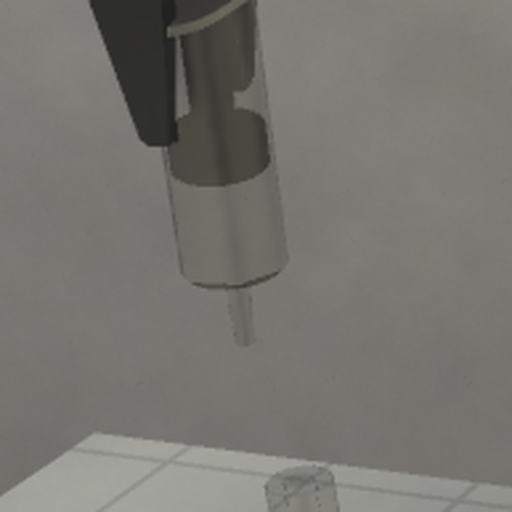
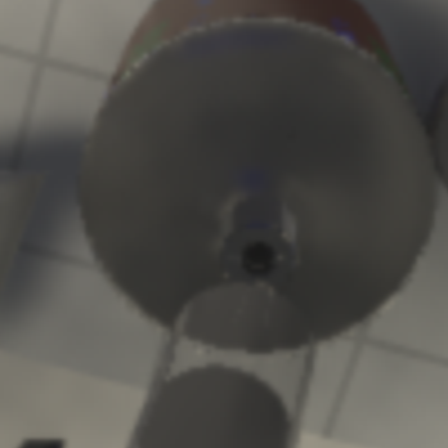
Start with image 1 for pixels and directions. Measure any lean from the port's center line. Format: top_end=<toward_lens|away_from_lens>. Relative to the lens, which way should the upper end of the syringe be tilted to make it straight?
top_end=away_from_lens
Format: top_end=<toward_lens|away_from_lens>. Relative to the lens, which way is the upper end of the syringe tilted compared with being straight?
top_end=toward_lens
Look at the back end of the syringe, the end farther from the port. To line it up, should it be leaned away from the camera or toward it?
Away
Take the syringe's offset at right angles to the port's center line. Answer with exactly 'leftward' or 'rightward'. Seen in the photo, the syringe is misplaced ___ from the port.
leftward
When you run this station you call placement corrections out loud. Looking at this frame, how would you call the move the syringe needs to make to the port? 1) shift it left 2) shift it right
2
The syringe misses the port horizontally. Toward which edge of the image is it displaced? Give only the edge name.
left
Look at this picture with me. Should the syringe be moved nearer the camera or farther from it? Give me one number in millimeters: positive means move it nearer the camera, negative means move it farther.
+2 mm
